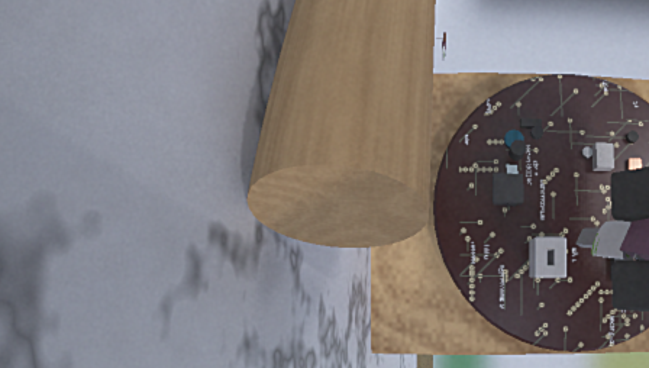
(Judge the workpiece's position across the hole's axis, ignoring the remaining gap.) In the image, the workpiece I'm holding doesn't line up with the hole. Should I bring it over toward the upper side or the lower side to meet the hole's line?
lower
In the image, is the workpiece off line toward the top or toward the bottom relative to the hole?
Toward the top
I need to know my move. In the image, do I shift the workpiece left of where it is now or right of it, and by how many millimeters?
Left of it, 2.7 mm
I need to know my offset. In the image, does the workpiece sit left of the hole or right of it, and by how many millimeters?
Right of it, 2.7 mm
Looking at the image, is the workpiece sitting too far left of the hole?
No
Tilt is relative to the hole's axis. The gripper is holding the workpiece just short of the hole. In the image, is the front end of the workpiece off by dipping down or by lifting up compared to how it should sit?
up
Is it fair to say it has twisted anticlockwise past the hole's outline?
No
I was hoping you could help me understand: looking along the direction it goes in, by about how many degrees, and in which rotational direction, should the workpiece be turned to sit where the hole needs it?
26° counterclockwise
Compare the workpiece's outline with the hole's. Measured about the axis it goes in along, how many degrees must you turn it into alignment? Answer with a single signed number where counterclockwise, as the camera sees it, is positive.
+26 degrees
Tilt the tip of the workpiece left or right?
Right
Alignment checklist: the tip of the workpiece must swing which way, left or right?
right
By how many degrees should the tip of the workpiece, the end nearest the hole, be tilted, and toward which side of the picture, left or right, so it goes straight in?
8° to the right
